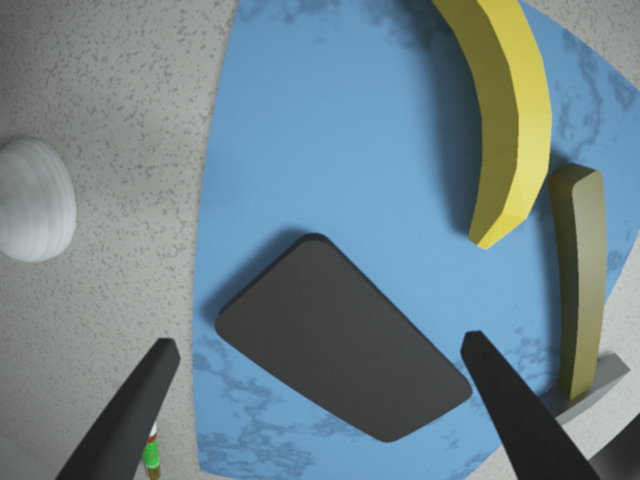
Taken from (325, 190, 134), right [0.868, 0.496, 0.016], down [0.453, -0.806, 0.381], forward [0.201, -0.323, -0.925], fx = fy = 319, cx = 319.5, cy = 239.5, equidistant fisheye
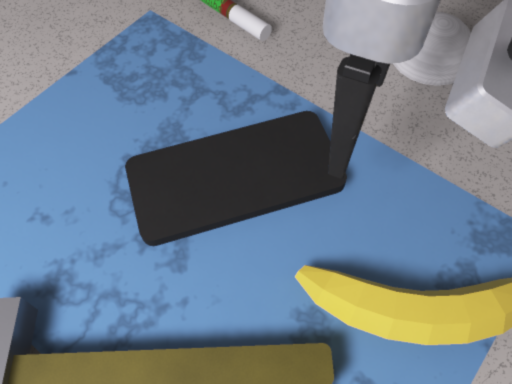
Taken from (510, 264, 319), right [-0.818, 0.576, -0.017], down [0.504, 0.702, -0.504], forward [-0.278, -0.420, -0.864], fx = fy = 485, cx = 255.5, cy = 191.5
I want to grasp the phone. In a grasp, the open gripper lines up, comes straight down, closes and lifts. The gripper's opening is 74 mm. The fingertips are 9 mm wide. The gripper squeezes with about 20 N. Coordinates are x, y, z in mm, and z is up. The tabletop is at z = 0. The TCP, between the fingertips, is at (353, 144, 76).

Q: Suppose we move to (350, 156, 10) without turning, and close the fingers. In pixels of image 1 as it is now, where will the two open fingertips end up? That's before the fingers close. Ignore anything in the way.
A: (237, 221) and (413, 218)

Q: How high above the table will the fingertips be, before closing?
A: 10 mm

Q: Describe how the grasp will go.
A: The fingers miss it, and close on air.
